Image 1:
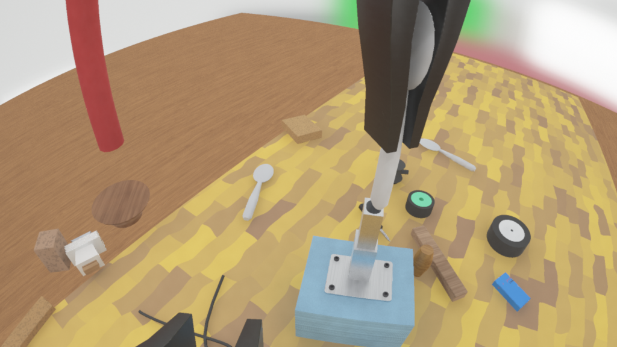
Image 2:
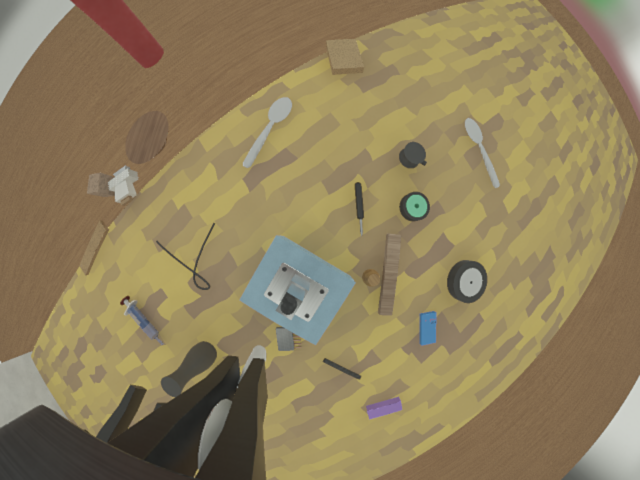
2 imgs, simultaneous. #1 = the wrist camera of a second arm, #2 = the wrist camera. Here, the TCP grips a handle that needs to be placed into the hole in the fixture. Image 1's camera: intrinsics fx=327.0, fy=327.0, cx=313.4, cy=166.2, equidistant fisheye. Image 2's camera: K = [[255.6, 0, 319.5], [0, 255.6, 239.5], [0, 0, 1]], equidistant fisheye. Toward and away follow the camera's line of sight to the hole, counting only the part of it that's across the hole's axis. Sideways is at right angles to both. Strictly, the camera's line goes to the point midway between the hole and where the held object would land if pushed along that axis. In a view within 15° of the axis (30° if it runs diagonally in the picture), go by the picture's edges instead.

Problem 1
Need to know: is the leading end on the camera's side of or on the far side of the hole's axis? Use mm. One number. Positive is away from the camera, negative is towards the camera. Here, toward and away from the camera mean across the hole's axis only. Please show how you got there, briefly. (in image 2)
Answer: Image 2: leading end at (260, 351), hole at (288, 306)
Image 1: leading end at (377, 205), hole at (373, 206)
Let g be the gap along the axis, d the offset away from image 2's camera, and s the offset to the right in image 2
s ≈ -3.1 mm
In image 2 it looks 35.5 mm out along the axis: 0.28 g + 0.96 d + 0.03 s = 35.5
In image 1 it looks 0.9 mm out along the axis: 0.74 g - 0.66 d + 0.12 s = 0.9
Solving: g = 27.6 mm, d = 29.0 mm
Final answer: +29.0

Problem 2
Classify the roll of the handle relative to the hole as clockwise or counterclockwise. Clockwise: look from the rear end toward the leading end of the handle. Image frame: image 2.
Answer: Counterclockwise

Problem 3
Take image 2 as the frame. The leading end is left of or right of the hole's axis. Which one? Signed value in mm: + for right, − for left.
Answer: -3.1

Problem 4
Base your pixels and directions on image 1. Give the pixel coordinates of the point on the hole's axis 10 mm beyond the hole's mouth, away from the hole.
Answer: (376, 196)

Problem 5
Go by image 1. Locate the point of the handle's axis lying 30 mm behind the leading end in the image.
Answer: (388, 161)

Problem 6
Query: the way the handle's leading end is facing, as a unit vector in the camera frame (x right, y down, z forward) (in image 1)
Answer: [-0.08, 0.84, 0.54]

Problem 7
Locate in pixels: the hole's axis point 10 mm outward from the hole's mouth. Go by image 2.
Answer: (287, 309)

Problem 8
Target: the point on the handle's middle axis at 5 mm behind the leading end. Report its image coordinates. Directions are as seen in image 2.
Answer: (259, 354)

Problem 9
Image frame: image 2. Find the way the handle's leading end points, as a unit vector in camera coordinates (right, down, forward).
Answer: [-0.06, 0.05, 1.00]

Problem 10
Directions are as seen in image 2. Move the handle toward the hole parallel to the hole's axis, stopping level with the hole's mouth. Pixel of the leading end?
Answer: (268, 336)

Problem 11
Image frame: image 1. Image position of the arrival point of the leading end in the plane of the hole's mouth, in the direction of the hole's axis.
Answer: (370, 238)
